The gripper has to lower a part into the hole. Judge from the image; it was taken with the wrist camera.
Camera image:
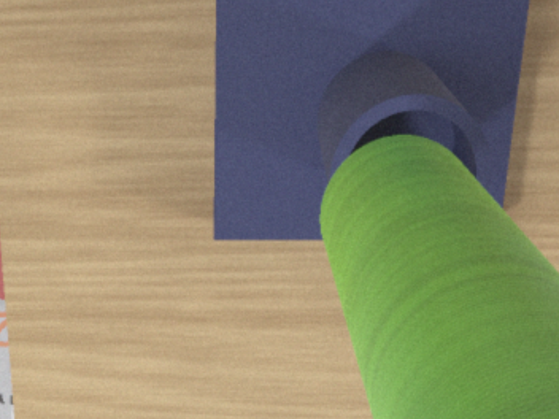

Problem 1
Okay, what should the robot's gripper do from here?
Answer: Move the part 5.0 mm right and 2.2 mm down in the image. Then push it straight in.

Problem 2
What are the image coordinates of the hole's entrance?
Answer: (409, 178)

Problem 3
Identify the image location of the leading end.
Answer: (396, 214)

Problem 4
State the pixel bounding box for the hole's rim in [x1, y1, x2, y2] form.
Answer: [344, 110, 476, 242]

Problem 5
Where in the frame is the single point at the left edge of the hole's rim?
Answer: (344, 176)

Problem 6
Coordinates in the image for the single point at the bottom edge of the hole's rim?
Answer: (402, 242)

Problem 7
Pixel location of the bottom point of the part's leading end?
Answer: (388, 288)

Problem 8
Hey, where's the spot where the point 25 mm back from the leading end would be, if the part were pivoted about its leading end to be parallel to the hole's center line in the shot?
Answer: (420, 274)

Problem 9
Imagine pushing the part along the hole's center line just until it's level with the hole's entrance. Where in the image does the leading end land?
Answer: (376, 161)
